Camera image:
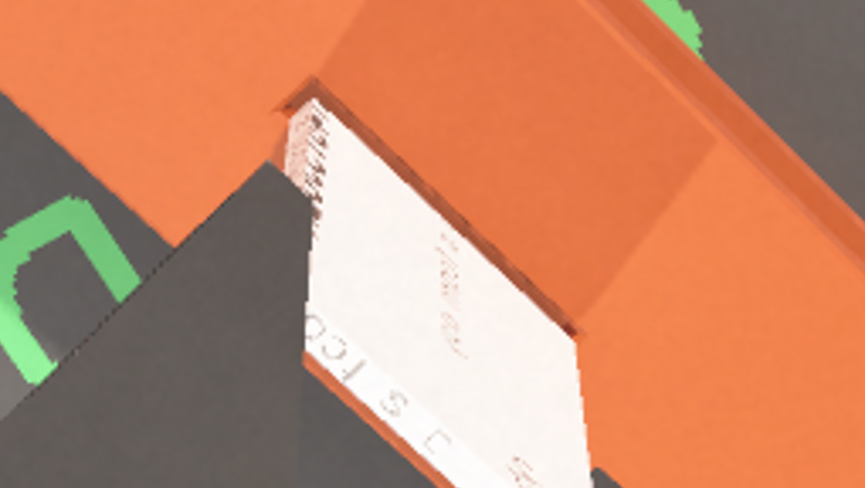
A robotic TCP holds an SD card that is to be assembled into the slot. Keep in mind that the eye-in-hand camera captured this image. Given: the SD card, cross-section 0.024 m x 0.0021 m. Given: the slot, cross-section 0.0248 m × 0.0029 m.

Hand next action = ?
It's lined up and straight, so push it straight in.
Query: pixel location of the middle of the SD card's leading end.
(434, 230)
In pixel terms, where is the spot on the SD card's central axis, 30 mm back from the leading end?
(436, 430)
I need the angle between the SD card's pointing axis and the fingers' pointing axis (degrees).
0 deg
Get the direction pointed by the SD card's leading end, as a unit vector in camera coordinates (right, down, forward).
[0.01, -0.37, 0.93]
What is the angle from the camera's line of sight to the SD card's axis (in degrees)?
22 deg
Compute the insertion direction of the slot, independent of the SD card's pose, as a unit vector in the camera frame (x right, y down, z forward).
[0.00, -0.37, 0.93]
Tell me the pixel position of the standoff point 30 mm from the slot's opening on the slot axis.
(434, 423)
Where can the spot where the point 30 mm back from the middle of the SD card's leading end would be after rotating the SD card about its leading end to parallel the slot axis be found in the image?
(437, 430)
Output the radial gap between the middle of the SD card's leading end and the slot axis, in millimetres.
0.3 mm
